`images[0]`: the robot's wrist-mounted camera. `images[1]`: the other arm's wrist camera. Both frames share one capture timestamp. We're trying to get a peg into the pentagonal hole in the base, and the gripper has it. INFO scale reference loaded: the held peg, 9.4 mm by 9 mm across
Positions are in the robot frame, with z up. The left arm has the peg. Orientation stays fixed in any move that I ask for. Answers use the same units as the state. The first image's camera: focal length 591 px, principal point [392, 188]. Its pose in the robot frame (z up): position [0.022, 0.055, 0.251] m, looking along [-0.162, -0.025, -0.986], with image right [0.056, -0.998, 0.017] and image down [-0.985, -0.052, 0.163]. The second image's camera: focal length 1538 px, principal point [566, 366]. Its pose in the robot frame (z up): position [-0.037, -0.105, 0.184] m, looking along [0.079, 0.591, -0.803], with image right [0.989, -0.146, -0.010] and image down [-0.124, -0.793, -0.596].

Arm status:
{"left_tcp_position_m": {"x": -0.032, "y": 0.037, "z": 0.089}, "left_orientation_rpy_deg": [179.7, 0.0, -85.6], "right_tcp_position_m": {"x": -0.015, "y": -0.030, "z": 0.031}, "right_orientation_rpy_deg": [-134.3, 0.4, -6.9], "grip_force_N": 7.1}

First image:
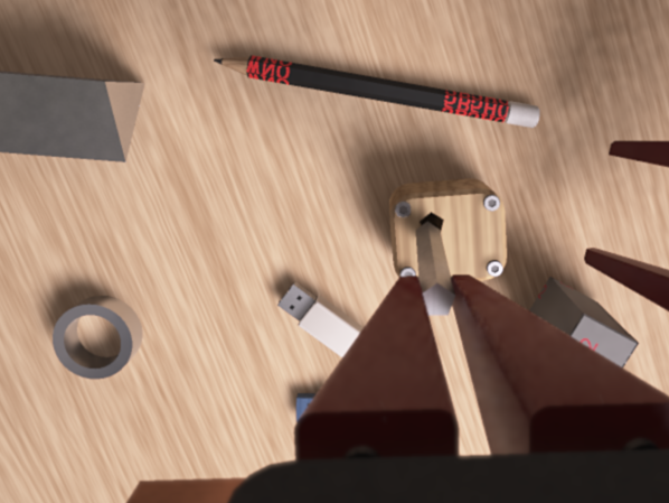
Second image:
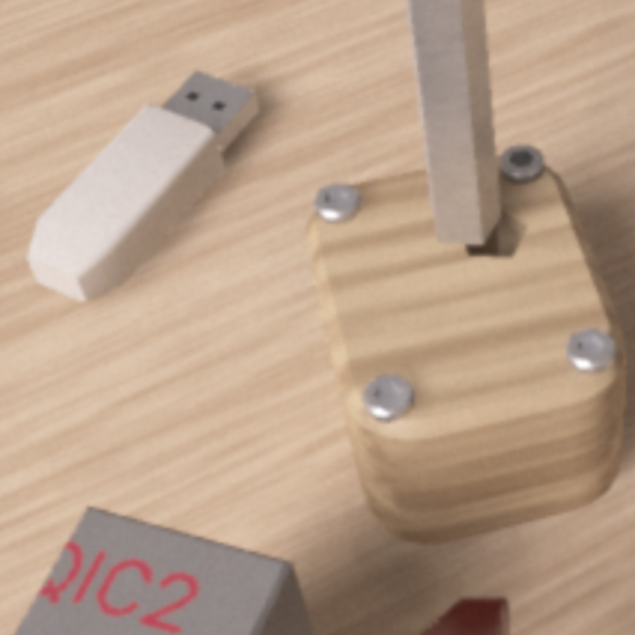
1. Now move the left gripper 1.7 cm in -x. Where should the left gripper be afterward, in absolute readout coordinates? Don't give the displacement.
{"x": -0.049, "y": 0.037, "z": 0.089}
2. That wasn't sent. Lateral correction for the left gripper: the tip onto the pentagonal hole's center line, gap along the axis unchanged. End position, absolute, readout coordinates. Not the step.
{"x": -0.029, "y": 0.035, "z": 0.089}
